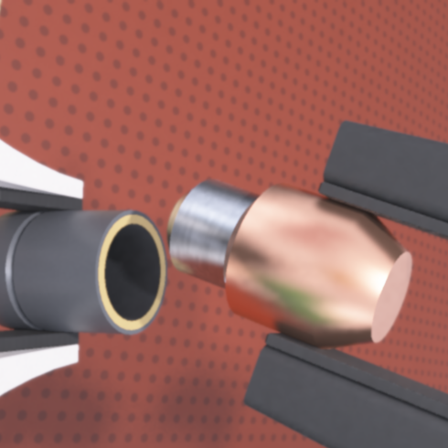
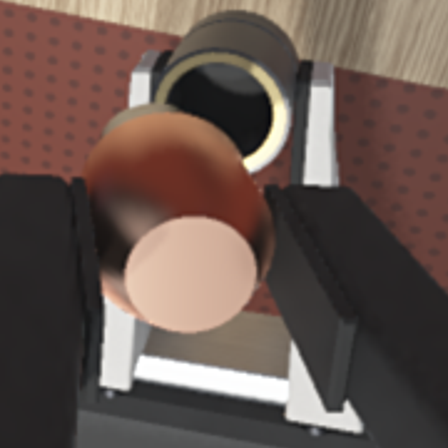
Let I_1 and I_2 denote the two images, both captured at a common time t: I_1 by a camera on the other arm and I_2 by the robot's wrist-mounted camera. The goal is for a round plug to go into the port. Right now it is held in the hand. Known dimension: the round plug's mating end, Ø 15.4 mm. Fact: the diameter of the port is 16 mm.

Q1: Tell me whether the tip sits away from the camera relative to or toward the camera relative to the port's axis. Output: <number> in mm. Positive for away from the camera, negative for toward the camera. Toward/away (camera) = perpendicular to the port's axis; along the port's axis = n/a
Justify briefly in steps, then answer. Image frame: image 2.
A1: Image 2: tip at (148,148), port at (218,114)
Image 1: tip at (187,221), port at (134,272)
Let g be the gap along the axis, d the offset away from image 2's camera, and s the offset to the right in image 2
s ≈ -6.8 mm
In image 2 it looks 8.0 mm out along the axis: 0.36 g + 0.93 d + 0.06 s = 8.0
In image 1 it looks 7.9 mm out along the axis: 0.83 g - 0.52 d - 0.2 s = 7.9
Solving: g = 10.9 mm, d = 4.8 mm
Answer: 4.8
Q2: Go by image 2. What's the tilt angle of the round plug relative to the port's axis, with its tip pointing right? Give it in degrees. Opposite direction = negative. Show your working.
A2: Tip at (148,148)
30 mm back along its center line: (182,251)
If it were straight, that would be at (97,245)
The difference has a component of 79.7 px right
At about 9.06 px/mm, that's 79.7 / 9.06 = 8.8 mm
Its rear end leans asin(8.8 / 30) = 17° that way, so its tip points left
Answer: -17
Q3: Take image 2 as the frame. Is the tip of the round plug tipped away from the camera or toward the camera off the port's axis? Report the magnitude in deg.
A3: away, 6°
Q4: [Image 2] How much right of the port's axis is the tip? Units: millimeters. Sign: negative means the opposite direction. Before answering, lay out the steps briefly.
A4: Tip at (148,148), port at (218,114)
Gap along the axis ≈ 10.9 mm
Pushed straight in, it lands at (163,122)
Its miss has a component of 46.6 px left
Scale that way ≈ 6.87 px/mm
Offset = 46.6 / 6.87 = 6.8 mm
Answer: -6.8
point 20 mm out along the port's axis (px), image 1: (245,274)
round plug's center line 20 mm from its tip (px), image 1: (299,262)
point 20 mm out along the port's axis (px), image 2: (197,166)
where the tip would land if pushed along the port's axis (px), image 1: (127,221)
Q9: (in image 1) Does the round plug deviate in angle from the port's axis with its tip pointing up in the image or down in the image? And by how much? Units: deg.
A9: up, 18°
